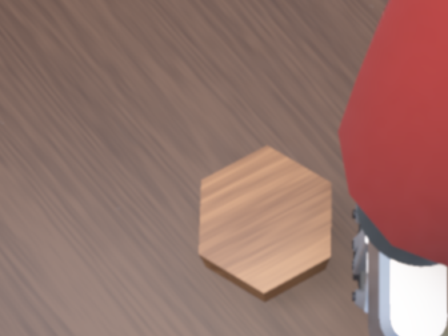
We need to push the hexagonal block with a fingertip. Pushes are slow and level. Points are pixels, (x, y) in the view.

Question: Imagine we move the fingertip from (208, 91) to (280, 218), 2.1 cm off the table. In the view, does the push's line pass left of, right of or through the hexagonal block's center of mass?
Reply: Right of it

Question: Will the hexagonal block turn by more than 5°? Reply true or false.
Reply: true
